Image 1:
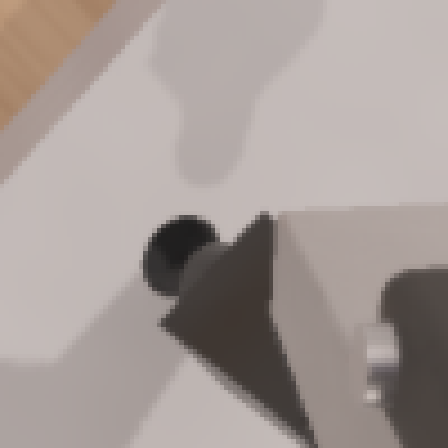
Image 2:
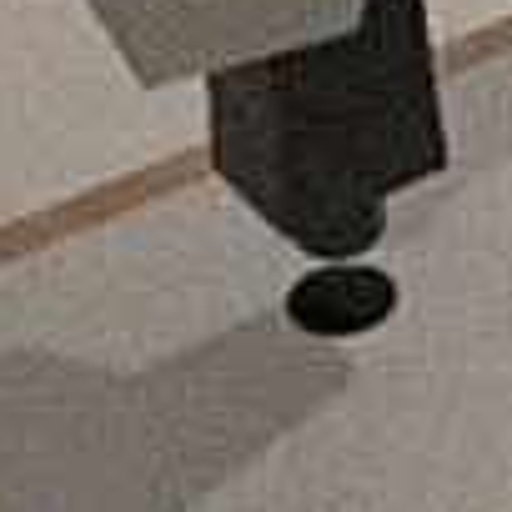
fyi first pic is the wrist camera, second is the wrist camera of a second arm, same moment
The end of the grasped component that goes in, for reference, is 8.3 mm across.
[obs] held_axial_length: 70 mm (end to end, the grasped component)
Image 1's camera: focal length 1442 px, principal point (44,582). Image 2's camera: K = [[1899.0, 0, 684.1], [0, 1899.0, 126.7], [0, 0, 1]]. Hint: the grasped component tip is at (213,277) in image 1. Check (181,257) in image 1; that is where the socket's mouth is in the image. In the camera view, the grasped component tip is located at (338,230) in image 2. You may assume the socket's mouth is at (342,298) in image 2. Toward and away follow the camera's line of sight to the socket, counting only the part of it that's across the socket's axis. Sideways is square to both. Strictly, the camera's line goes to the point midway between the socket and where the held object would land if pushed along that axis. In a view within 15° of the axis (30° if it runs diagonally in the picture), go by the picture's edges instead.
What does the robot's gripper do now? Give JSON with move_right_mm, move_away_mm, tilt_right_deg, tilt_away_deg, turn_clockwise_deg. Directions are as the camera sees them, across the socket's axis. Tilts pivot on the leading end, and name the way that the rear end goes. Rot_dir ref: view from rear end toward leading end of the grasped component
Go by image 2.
{"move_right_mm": -0.3, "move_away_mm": -0.3, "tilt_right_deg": 0, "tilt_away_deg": 0, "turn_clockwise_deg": 0}
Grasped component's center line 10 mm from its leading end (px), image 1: (257,313)
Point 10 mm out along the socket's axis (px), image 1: (222,290)
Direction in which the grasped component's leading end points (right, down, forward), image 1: [-0.36, -0.52, 0.77]
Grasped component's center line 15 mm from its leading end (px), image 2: (321,84)
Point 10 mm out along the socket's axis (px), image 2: (331,208)
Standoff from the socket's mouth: 7.3 mm
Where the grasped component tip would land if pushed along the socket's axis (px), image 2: (345,296)
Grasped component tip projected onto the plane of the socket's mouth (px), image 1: (183,253)
